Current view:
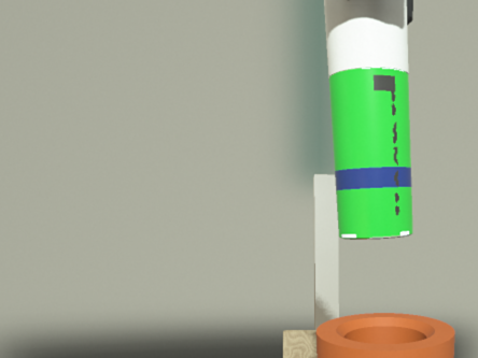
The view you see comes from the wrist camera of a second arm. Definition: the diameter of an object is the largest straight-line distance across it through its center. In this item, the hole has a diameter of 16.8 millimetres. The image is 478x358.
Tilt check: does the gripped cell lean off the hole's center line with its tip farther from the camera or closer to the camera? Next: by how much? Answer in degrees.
1.4° closer
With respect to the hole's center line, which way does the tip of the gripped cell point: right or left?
right
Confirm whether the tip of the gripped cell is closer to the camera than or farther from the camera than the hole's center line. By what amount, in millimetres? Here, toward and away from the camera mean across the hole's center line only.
0.2 mm closer
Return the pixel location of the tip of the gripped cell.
[376, 236]
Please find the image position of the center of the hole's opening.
[385, 329]
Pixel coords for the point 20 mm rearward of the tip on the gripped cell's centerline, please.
[370, 126]
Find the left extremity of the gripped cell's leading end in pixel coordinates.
[339, 238]
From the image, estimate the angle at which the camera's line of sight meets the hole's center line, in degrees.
74.2
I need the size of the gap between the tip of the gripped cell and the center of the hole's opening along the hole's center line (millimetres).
18.6
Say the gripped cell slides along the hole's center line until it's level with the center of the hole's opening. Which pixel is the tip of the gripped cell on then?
[375, 329]
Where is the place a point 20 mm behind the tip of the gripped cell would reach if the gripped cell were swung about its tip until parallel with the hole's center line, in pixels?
[376, 125]
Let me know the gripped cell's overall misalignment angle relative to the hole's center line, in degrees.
3.1
